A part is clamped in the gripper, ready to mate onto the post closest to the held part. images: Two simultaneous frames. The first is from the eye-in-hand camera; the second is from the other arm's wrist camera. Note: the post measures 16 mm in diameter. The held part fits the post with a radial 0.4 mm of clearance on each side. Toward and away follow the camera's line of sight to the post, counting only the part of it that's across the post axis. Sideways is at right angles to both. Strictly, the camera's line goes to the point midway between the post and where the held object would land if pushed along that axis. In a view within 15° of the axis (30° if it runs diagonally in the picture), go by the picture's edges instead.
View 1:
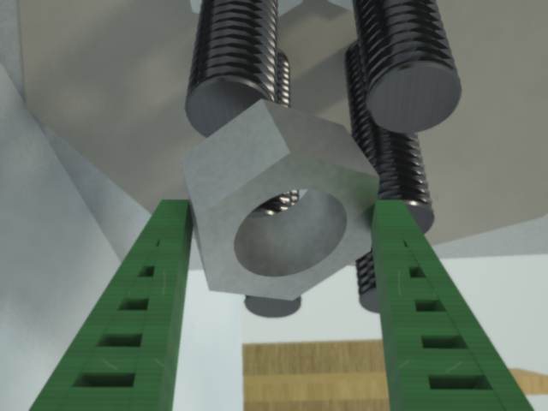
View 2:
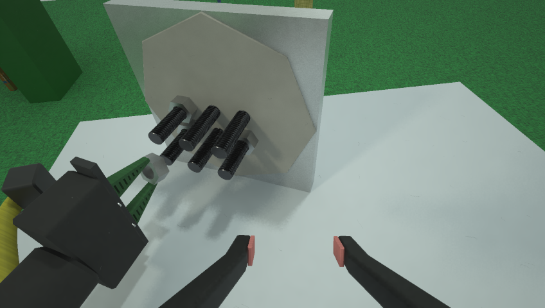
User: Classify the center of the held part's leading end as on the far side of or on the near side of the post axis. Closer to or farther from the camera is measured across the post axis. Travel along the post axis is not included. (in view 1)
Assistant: Far side
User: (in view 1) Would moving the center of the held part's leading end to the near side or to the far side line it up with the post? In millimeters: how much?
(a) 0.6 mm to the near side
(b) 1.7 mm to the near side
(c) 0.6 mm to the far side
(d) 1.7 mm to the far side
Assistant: b
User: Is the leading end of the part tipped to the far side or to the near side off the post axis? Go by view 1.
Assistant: Far side
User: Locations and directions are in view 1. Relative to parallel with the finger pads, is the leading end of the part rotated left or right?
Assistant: Left
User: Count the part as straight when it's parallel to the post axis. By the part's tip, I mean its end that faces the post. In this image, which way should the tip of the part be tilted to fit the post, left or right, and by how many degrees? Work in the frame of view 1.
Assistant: Right, 16.2 degrees
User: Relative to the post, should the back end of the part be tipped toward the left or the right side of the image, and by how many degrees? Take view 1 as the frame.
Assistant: Toward the left side, 16.2 degrees
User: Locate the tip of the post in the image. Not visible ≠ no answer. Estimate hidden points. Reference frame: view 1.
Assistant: x=230, y=114
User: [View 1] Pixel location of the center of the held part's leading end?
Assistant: x=265, y=178
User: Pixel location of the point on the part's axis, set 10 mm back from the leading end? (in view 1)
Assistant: x=284, y=219
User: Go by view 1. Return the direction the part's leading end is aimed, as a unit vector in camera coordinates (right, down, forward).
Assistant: [-0.28, -0.64, 0.71]
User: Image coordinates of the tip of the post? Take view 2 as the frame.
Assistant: x=165, y=160
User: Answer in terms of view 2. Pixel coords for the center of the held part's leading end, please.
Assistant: x=158, y=165
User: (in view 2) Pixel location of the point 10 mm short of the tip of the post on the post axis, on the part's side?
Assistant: x=159, y=167
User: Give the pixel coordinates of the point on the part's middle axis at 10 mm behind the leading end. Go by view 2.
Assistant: x=150, y=170
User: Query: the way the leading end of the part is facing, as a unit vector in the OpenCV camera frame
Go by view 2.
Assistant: [0.45, -0.40, 0.80]
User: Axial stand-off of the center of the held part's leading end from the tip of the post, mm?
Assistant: 12.3 mm
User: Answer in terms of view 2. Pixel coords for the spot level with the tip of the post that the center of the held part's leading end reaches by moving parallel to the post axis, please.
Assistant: x=165, y=157
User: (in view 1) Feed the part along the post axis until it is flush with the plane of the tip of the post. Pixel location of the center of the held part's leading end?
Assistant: x=266, y=124
